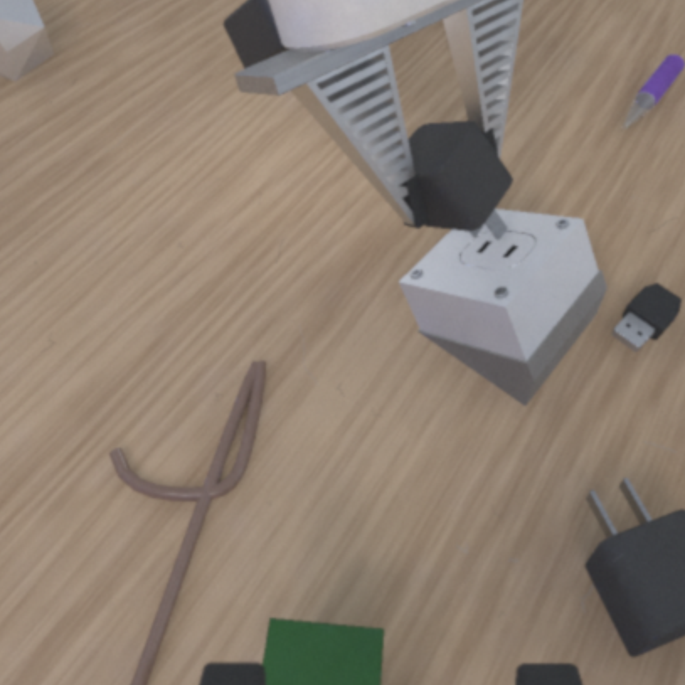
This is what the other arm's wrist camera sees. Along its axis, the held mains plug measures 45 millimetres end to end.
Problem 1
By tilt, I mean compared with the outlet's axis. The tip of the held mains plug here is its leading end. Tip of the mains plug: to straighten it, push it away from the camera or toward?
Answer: Toward
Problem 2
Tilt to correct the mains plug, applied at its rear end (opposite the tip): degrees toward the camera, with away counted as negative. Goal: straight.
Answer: -5°
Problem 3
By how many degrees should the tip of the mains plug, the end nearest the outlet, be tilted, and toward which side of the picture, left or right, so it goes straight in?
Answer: 13° to the left
